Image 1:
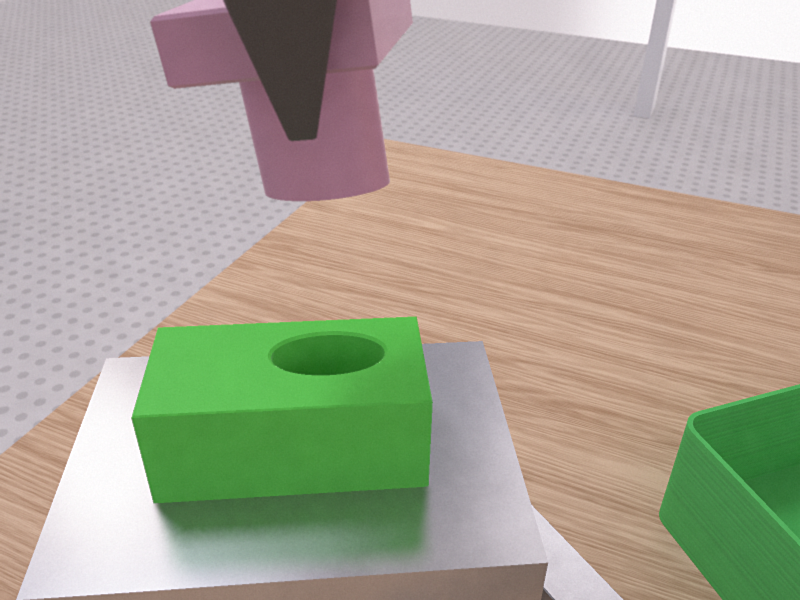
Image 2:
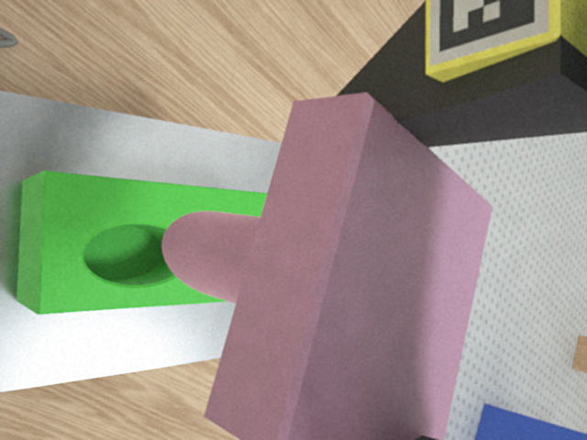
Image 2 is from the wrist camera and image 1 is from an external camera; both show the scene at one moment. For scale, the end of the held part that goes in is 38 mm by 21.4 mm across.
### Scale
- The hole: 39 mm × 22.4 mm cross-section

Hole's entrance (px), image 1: [328, 352]
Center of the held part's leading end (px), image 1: [326, 186]
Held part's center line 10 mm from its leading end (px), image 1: [320, 154]
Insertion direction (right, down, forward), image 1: [-0.01, 0.83, 0.56]
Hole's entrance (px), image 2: [140, 254]
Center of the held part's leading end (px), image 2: [224, 255]
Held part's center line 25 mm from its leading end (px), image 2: [294, 271]
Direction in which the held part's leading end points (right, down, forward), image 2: [-0.72, -0.09, 0.69]
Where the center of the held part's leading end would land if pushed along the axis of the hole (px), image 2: [134, 249]
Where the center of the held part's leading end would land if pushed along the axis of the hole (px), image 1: [334, 355]
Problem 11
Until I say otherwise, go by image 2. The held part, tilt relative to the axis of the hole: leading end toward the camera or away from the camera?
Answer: Toward
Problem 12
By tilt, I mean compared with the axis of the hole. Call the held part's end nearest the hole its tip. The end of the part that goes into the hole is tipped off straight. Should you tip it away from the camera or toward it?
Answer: away
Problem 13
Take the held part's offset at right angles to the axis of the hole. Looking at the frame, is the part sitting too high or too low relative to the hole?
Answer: Too high
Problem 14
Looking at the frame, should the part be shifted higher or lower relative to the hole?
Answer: Lower
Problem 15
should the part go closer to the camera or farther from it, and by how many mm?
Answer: farther from the camera, 2.4 mm
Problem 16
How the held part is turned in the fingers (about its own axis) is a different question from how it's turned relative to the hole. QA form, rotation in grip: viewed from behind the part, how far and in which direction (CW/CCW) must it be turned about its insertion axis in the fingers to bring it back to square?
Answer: 14° CCW
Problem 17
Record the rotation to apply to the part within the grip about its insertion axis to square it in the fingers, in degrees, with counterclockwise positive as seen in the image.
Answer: +14°
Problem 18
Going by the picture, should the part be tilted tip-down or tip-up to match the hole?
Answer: tip-down
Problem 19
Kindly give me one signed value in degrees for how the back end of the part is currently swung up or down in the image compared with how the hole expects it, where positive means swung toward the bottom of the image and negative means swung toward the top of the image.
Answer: +5°
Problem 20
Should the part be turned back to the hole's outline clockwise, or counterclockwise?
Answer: counterclockwise
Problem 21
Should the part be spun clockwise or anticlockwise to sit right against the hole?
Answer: anticlockwise
